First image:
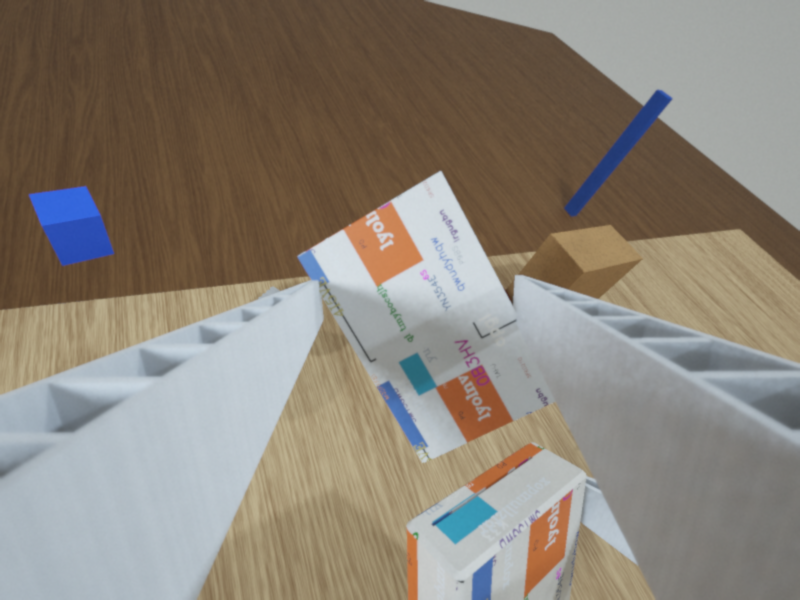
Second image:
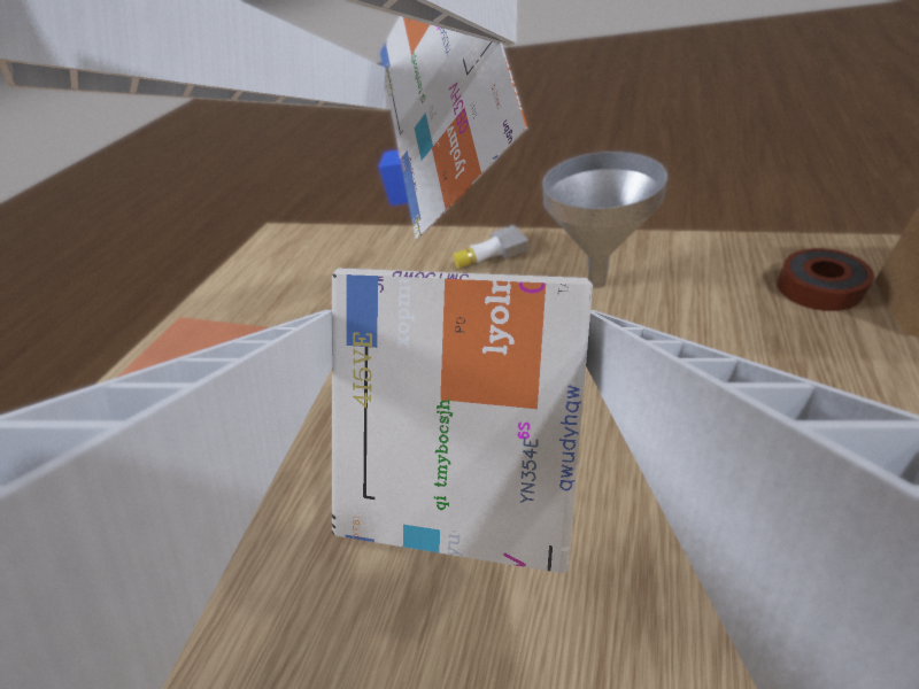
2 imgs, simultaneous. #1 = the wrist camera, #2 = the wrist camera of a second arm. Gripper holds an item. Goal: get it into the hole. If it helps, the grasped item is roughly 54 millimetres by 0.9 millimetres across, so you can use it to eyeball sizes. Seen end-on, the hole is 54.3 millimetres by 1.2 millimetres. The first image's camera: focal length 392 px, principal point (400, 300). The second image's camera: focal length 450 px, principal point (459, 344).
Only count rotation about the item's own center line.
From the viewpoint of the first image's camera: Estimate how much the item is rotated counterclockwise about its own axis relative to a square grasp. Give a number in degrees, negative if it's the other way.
-2.0
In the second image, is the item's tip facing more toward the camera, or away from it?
toward
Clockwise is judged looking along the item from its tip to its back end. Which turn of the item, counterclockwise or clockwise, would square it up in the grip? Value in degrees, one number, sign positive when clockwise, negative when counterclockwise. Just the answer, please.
+2.0
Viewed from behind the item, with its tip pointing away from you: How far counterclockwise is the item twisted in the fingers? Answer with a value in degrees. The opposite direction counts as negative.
-2.0
